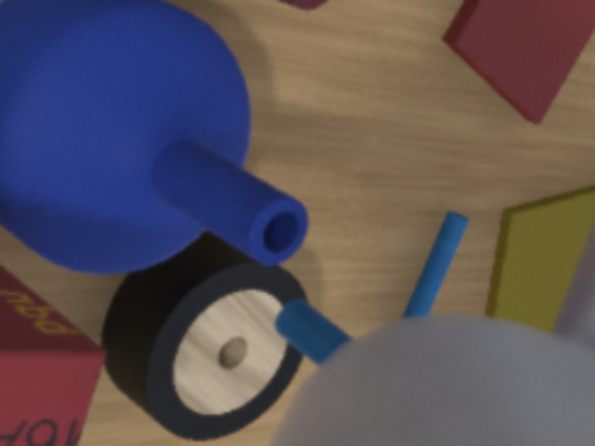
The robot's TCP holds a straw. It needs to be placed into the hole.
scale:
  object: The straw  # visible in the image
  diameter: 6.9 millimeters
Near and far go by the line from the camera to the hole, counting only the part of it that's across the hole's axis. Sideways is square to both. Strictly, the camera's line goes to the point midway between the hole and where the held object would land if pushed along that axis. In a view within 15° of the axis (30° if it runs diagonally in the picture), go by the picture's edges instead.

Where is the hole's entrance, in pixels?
(281, 232)
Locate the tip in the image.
(292, 317)
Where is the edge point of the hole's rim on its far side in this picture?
(294, 241)
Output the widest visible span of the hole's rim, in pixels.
45 px
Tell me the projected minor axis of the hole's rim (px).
32 px
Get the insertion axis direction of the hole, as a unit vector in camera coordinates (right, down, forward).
[-0.70, -0.39, 0.60]
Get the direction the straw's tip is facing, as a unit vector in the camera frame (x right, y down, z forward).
[-0.67, -0.45, 0.59]
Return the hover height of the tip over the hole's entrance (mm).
11.9 mm
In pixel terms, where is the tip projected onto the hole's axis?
(325, 258)
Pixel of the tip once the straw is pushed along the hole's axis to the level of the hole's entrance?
(249, 289)
